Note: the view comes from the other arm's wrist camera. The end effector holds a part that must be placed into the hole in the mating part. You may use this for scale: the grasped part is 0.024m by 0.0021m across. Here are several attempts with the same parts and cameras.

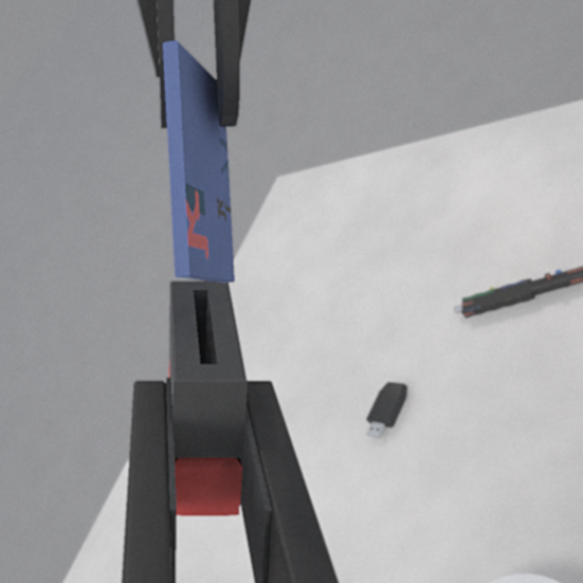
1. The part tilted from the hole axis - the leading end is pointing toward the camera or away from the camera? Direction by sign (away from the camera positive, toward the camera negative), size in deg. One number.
-29
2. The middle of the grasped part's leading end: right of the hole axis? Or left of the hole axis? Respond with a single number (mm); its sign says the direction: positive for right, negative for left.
0.3
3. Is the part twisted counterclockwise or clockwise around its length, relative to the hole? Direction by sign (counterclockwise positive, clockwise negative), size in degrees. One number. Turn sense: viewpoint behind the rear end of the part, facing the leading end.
-19

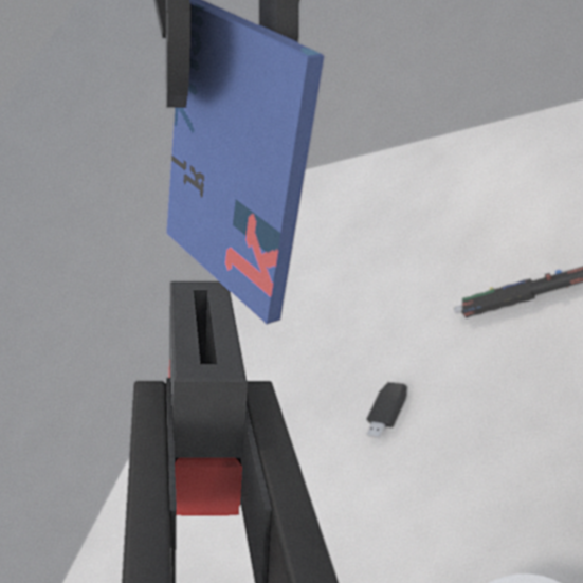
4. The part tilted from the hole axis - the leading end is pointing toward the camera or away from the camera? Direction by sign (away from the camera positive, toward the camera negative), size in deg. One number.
6
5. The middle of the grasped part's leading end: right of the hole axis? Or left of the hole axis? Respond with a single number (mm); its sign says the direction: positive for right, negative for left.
1.9
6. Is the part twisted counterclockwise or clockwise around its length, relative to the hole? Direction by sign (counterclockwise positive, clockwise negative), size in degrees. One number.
29

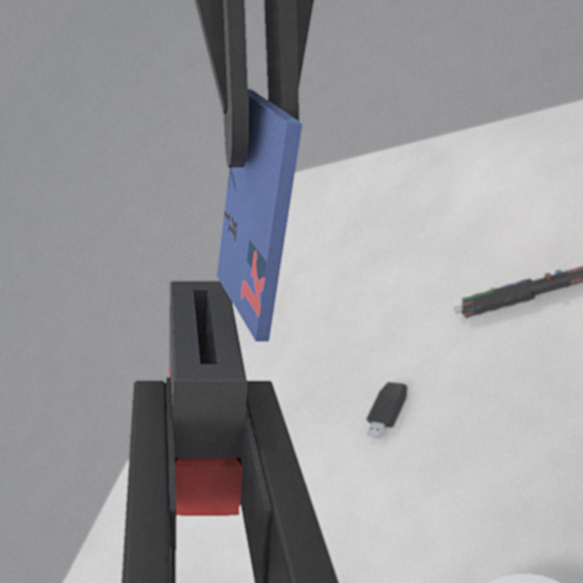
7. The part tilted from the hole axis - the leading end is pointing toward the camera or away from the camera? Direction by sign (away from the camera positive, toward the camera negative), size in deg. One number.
-3
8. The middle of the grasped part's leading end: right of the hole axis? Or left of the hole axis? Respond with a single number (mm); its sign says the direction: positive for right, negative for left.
5.7
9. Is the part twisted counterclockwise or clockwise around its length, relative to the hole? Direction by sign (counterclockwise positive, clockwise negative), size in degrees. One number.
9

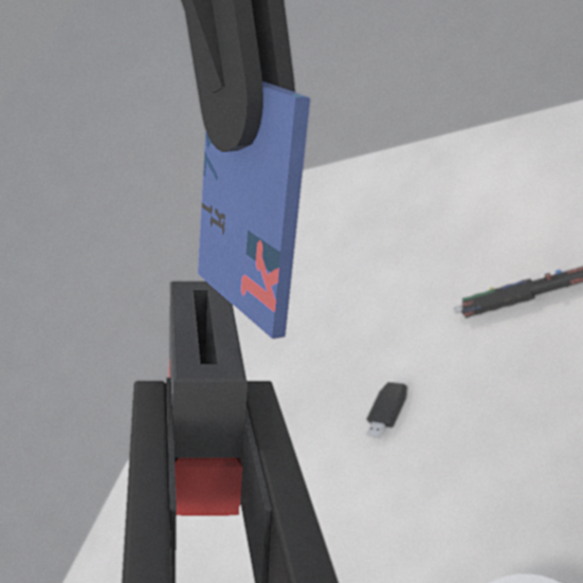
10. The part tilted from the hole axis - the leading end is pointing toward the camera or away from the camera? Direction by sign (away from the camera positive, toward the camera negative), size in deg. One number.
-3
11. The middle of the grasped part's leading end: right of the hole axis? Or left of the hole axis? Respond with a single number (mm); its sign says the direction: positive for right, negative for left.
5.0
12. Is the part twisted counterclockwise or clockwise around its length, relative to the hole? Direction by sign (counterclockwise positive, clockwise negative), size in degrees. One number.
22

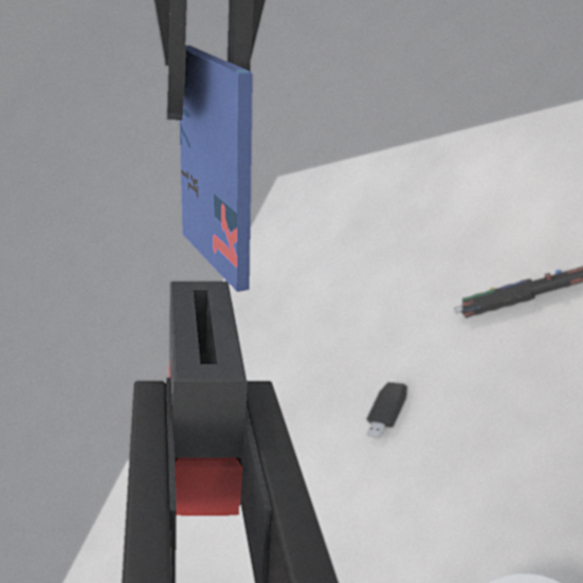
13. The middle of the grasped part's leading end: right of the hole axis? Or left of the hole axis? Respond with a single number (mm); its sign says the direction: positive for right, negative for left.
1.1
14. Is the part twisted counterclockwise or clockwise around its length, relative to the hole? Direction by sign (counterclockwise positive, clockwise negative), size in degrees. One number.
18

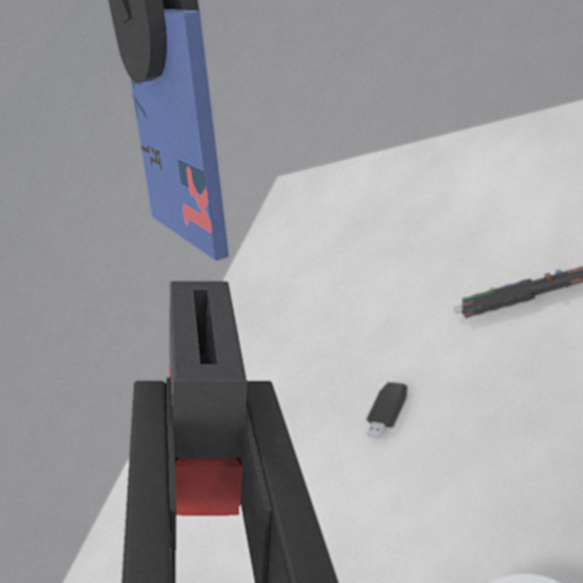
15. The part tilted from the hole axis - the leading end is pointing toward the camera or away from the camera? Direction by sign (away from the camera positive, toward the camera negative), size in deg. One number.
-3
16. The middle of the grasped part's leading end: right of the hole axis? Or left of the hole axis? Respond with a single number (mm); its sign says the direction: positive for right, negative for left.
-2.9
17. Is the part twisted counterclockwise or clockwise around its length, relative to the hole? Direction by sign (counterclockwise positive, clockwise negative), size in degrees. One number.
21
